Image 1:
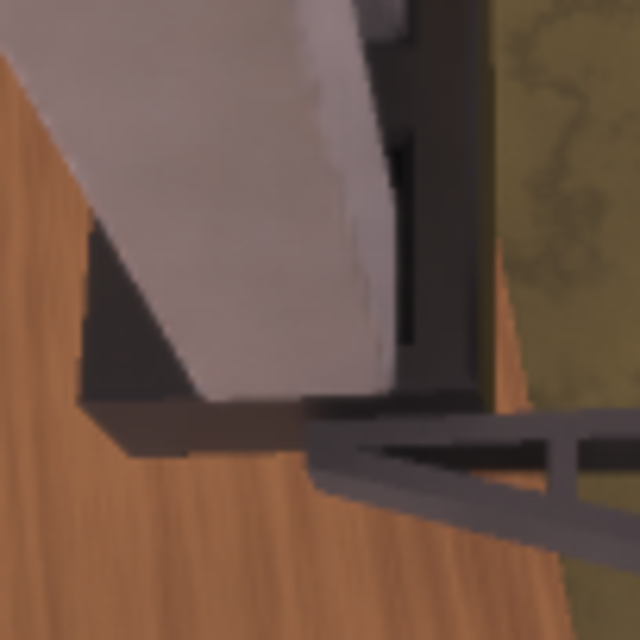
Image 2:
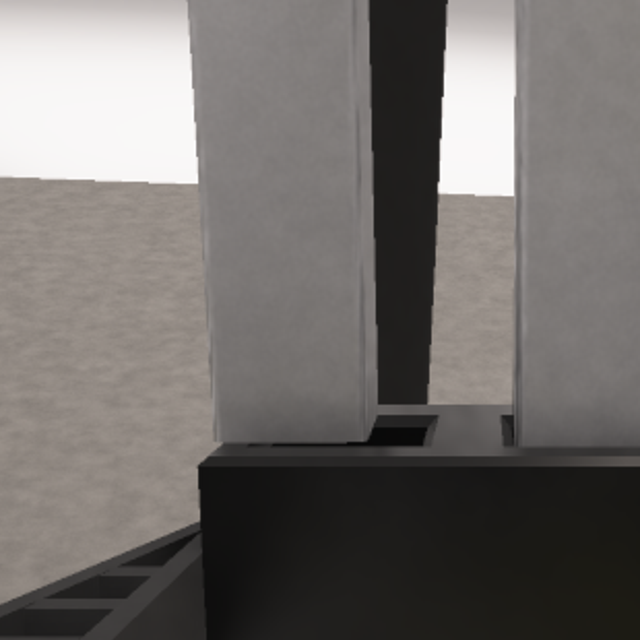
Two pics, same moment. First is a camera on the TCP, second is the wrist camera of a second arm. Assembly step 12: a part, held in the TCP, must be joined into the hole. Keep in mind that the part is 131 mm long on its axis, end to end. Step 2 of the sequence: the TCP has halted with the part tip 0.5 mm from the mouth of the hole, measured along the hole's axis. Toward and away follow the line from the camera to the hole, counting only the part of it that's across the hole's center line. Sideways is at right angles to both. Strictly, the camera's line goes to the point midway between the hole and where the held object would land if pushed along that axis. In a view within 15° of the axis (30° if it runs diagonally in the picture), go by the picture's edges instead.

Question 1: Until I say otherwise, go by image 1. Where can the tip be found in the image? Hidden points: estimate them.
(298, 299)

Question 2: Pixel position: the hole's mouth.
(301, 237)

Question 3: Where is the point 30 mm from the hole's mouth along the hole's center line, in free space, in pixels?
(256, 141)

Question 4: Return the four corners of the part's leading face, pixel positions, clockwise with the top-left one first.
(204, 210), (396, 202), (396, 392), (197, 401)

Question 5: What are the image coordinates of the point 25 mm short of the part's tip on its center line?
(272, 226)

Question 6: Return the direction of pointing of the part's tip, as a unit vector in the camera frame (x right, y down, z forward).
[-0.03, 0.45, 0.89]

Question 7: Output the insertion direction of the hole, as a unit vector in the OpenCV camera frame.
[0.01, 0.45, 0.89]

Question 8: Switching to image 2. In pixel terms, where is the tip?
(300, 425)

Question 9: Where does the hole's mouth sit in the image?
(350, 429)

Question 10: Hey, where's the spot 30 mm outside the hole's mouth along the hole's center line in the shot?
(344, 207)

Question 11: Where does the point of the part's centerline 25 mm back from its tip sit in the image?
(293, 241)

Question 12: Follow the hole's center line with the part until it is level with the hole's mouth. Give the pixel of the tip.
(300, 429)

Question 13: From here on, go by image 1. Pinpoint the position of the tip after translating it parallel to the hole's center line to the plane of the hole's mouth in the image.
(299, 301)

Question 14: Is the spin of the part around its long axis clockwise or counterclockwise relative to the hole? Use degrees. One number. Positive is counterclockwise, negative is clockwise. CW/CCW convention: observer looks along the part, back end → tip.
1

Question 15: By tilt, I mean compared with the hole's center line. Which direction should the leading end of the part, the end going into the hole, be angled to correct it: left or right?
right

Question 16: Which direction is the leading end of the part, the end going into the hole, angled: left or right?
left

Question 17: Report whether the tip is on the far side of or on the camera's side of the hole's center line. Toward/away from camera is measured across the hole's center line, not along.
Camera's side

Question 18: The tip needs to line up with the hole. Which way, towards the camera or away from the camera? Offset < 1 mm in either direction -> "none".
Away

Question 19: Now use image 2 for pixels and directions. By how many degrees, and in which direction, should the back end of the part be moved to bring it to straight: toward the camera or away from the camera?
2°, away from the camera

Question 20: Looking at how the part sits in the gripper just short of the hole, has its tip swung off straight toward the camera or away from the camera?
Its tip has swung 2° away from the camera.
